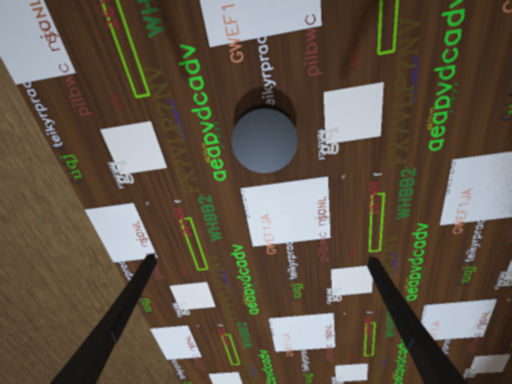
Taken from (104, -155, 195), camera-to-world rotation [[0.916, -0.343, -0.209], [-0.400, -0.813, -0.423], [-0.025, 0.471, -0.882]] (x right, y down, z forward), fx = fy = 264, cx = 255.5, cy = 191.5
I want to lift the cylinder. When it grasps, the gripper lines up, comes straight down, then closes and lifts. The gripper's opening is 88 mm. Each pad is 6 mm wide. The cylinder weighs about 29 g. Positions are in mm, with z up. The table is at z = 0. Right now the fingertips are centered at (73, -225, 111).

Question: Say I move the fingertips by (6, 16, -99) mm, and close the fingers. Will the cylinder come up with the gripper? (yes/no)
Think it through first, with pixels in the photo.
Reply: Open fingertips: (200, 145) and (322, 145)
Their height above the table: 12 mm
Way in: clear.
The fingers overlap it by 8 mm from their tips.
Width at the pads: 44 mm
Once gripped, the pads press on it about 5° from head-on.
Weight: about 29 g
Center of mass: (264, 138), 4 mm horizontally from the middle of where it's gripped
The pads can hold that.
Answer: yes

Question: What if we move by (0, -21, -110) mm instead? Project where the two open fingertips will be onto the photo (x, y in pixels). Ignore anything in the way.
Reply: (218, 183) and (326, 184)

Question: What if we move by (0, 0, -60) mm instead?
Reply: (191, 190) and (333, 192)

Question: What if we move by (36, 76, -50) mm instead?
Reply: (168, 30) and (372, 30)

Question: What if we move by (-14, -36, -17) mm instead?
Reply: (182, 290) and (344, 293)

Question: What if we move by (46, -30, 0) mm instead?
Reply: (285, 276) and (493, 280)

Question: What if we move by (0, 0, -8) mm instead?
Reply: (162, 245) and (361, 249)

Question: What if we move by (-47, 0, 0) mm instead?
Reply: (70, 287) and (263, 291)
